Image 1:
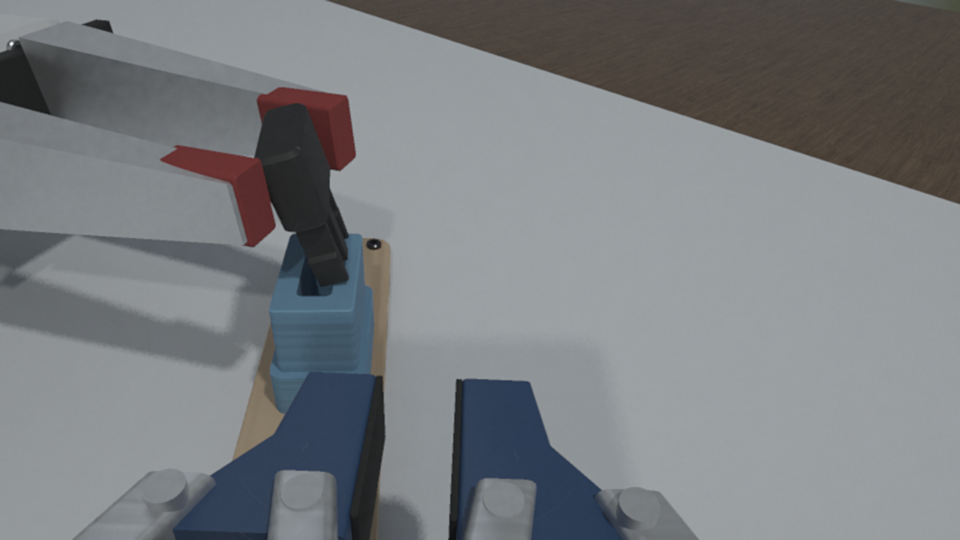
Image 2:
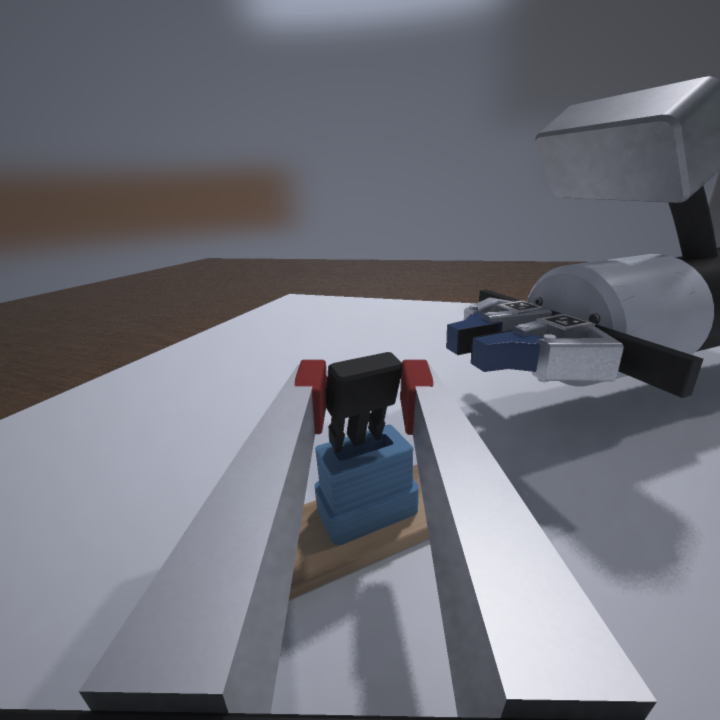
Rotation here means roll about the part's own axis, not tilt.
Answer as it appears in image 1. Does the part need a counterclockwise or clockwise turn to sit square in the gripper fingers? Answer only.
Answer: Clockwise

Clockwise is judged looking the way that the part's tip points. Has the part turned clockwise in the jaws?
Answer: No
